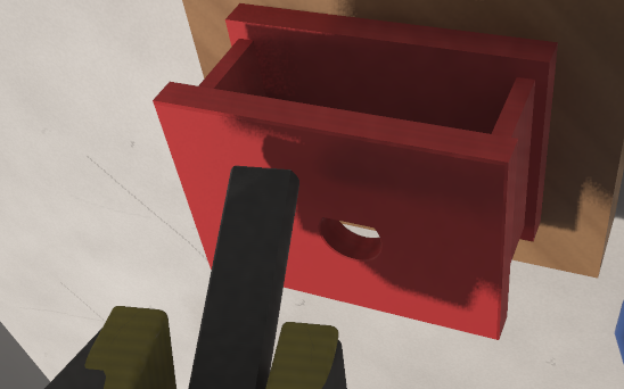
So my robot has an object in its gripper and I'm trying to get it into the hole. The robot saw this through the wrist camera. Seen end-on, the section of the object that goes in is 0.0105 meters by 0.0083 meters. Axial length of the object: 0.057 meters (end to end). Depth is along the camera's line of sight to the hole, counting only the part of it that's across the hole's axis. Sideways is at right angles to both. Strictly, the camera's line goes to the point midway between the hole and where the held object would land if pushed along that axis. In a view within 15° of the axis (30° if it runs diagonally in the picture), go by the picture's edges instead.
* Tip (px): (265, 176)
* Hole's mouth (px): (349, 237)
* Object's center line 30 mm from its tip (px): (231, 368)
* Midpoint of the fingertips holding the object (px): (228, 366)
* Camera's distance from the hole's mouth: 13.4 cm
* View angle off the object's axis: 62°
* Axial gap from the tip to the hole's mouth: 5.8 mm
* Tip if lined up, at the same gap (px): (336, 261)
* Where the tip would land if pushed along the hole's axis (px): (281, 152)
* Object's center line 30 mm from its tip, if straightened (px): (163, 325)
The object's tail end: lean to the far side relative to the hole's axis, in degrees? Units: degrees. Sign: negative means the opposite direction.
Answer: 11
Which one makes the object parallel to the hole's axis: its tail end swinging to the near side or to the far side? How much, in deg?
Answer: Near side, 11°
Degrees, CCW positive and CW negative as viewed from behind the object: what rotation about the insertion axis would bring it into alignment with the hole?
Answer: 8°
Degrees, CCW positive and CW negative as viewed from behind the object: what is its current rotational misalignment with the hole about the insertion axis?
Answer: -8°
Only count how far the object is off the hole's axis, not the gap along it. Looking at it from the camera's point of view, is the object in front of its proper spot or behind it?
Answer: front
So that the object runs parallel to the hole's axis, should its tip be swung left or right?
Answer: Right
